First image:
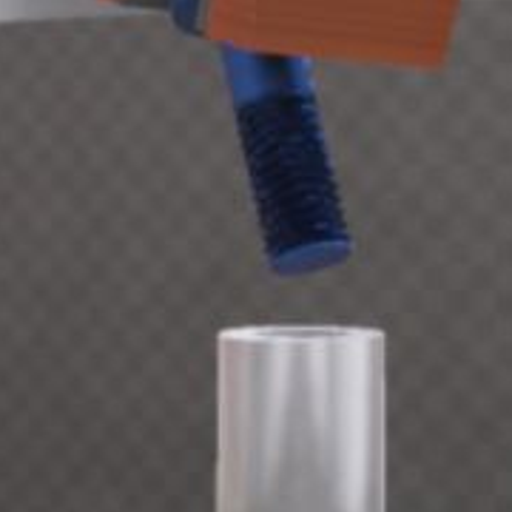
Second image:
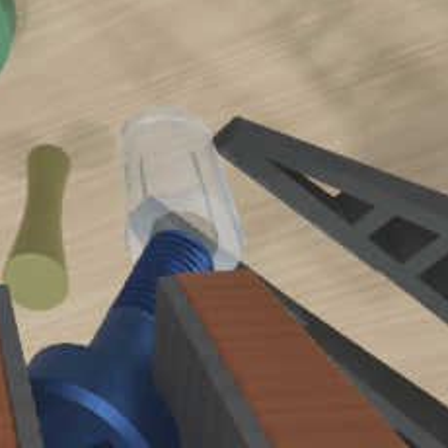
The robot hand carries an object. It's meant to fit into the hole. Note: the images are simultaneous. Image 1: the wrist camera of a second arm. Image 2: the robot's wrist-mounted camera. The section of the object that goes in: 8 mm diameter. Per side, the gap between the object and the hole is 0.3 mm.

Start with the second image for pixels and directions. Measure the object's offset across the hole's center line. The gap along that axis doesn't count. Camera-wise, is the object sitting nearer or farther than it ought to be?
nearer
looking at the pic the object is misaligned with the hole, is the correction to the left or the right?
to the right
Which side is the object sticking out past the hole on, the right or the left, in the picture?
left
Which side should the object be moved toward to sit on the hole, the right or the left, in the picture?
right
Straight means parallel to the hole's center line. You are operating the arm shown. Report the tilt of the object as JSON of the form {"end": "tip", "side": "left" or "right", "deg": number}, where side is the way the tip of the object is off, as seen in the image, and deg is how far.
{"end": "tip", "side": "right", "deg": 21.4}
